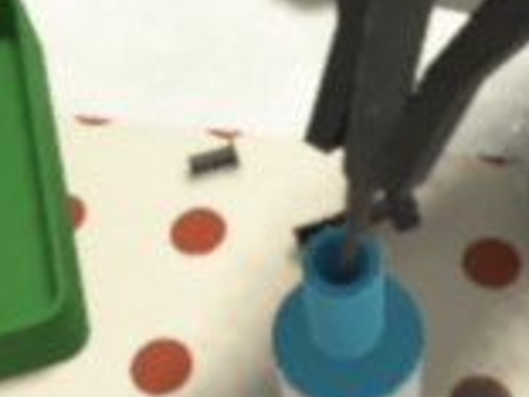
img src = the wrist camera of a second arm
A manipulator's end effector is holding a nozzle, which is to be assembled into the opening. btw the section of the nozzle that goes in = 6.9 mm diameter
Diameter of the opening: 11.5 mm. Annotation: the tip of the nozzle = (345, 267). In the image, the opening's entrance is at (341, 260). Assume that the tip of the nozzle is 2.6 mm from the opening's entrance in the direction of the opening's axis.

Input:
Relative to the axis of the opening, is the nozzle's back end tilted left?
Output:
No

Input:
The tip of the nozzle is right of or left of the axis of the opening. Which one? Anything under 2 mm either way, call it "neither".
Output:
neither

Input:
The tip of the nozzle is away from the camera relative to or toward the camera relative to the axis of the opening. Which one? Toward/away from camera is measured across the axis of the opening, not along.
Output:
Toward

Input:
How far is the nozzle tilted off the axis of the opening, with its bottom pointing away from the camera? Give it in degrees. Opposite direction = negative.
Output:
-7

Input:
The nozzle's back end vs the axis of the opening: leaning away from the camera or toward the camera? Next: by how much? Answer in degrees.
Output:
Away, 7 deg
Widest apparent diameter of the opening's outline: 59 px
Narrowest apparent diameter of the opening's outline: 51 px
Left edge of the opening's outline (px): (311, 262)
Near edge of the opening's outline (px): (343, 286)
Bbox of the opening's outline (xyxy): [311, 235, 370, 286]
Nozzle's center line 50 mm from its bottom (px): (387, 71)
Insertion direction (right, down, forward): [0.02, 0.56, 0.83]
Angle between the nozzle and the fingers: 24 deg
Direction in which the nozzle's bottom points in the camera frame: [-0.14, 0.65, 0.75]
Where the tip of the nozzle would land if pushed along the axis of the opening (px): (345, 274)
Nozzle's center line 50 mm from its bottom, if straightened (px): (332, 100)
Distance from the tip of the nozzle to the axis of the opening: 3 mm
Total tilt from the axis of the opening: 12 deg
